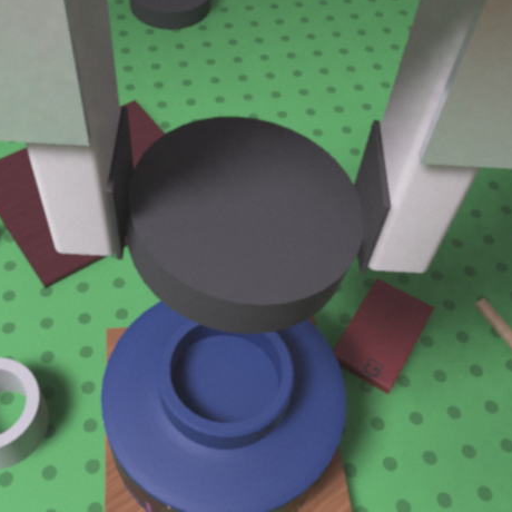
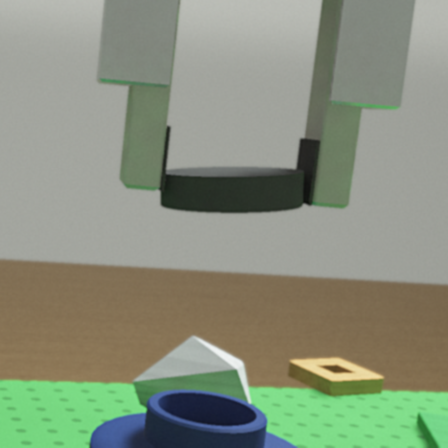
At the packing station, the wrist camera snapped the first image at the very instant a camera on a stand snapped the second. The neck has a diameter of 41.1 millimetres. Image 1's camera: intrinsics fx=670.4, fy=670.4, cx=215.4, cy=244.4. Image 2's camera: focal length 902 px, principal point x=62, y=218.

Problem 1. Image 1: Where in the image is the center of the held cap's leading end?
x=238, y=234
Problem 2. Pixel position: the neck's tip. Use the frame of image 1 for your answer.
x=226, y=368
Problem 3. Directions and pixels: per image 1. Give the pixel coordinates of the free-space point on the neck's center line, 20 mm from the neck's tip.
x=229, y=337
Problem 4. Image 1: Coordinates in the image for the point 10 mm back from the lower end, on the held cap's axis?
x=246, y=205
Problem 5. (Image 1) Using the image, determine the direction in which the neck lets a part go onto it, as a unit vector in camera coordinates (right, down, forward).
[-0.03, 0.58, 0.81]
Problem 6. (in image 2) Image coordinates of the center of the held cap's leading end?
x=230, y=205
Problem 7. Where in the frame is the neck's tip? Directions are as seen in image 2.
x=206, y=408
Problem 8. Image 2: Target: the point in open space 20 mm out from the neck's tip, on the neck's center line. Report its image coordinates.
x=213, y=351
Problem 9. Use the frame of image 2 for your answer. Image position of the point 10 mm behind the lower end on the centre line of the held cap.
x=230, y=175
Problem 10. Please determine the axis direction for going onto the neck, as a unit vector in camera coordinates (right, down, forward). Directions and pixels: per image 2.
[-0.09, 0.99, 0.12]
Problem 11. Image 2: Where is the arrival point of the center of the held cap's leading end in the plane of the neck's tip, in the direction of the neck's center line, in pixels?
x=206, y=406
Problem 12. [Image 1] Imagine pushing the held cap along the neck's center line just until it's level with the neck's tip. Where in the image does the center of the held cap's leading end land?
x=224, y=375
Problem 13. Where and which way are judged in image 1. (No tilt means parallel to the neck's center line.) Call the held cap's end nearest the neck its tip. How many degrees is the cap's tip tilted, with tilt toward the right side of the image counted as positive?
-6.3°
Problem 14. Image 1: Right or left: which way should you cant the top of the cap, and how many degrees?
Left, 6.3 degrees
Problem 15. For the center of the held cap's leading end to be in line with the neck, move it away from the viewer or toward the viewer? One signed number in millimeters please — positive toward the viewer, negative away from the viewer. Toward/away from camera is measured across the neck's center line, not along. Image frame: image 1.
-2
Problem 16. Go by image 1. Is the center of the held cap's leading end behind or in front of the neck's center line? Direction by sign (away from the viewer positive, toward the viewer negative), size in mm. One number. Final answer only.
-2
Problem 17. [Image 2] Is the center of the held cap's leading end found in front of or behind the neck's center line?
Behind
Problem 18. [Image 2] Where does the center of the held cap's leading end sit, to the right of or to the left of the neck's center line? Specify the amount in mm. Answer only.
0 mm
